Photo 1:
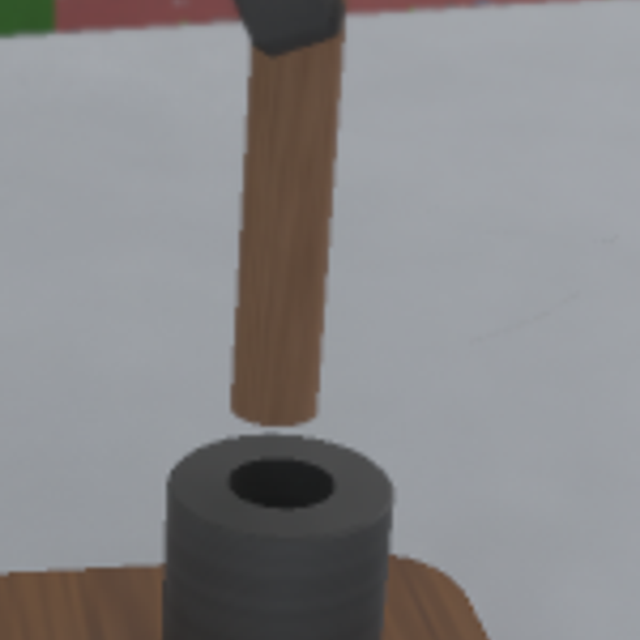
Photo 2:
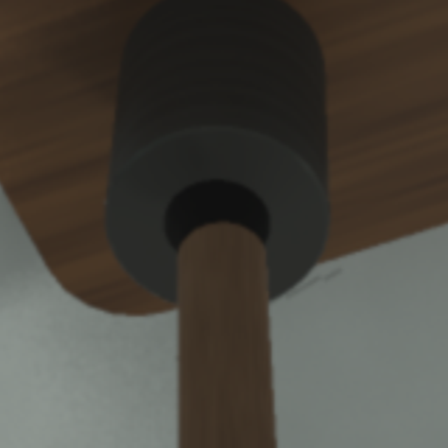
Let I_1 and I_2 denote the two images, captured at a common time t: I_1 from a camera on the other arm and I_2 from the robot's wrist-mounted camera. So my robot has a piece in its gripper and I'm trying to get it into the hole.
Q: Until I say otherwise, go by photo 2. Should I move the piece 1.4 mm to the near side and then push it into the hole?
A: No. That move goes the wrong way. Swing the piece's rear end 2° left, pivoting on its tip. Move the piece 1.4 mm to the far side. Then guide it straight in.
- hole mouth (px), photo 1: [281, 483]
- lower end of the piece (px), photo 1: [274, 409]
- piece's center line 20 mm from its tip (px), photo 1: [286, 219]
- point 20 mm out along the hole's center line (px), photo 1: [292, 300]
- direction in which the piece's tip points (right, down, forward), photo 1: [-0.10, 0.92, 0.38]
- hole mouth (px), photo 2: [216, 224]
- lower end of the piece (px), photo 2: [221, 259]
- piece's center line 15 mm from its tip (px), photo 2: [224, 354]
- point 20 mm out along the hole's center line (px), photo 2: [212, 347]
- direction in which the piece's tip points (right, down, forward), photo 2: [-0.01, -0.67, 0.74]
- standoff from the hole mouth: 7.8 mm
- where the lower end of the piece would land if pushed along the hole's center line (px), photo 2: [223, 213]
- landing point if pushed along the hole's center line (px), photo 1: [269, 478]

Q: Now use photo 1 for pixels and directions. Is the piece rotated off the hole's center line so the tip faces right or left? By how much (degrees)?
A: 0°

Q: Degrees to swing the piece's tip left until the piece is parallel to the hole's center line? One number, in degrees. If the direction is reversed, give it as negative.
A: 0

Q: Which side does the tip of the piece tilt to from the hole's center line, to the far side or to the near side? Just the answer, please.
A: near side
